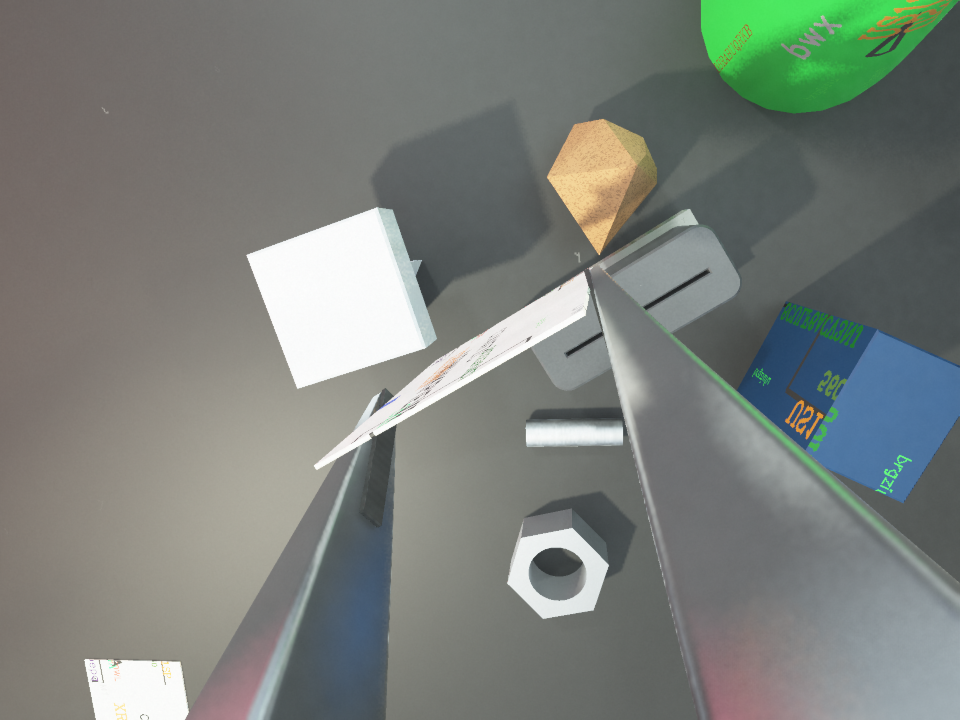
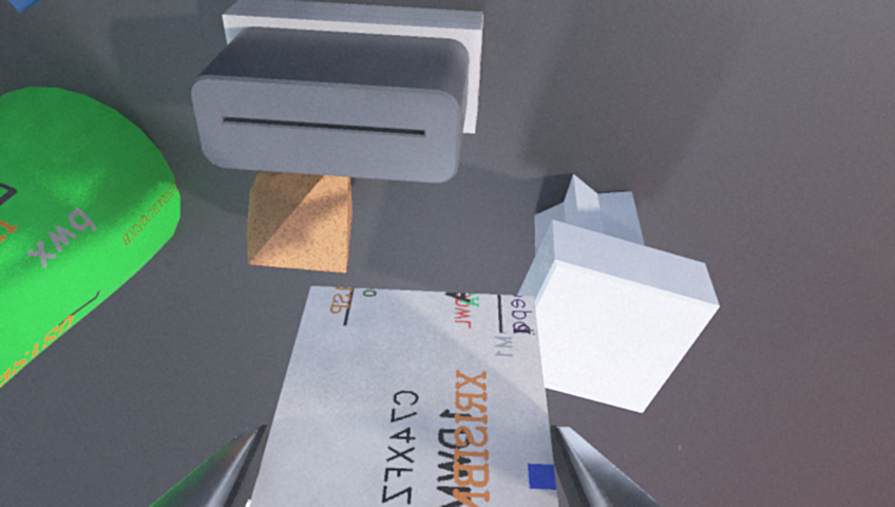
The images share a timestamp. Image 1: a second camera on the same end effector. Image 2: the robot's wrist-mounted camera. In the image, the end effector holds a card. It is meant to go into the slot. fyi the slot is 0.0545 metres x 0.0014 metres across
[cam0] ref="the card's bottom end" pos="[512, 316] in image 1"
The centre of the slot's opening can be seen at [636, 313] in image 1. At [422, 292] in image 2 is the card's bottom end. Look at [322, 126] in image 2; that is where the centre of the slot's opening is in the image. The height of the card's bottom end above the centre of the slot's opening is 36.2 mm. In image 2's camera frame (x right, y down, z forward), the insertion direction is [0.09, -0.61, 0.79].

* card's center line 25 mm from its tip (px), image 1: [498, 331]
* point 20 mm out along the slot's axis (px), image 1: [643, 321]
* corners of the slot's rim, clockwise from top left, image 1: [568, 351], [705, 270], [708, 274], [570, 355]
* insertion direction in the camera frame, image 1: [0.13, -0.19, 0.97]
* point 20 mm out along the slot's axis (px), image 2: [302, 164]
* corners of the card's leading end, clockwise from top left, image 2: [316, 285], [528, 295], [528, 298], [317, 288]
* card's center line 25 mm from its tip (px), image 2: [416, 369]
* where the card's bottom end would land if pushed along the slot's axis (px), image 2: [437, 209]
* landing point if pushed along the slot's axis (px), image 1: [520, 303]

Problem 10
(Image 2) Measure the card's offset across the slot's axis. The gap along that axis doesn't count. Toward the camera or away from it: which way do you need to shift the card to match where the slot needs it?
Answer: Toward

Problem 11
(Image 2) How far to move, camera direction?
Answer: 13.3 mm toward the camera.

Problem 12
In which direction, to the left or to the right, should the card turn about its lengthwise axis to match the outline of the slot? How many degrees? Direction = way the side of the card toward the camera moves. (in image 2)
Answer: 1 degree left

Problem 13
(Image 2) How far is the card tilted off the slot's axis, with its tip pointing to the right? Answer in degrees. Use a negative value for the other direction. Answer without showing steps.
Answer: -4

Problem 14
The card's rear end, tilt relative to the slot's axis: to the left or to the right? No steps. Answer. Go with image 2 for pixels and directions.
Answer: right

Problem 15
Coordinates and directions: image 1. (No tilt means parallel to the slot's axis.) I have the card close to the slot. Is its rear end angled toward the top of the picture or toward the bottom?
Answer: Bottom

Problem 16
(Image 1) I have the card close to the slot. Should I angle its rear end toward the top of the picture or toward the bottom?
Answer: Top
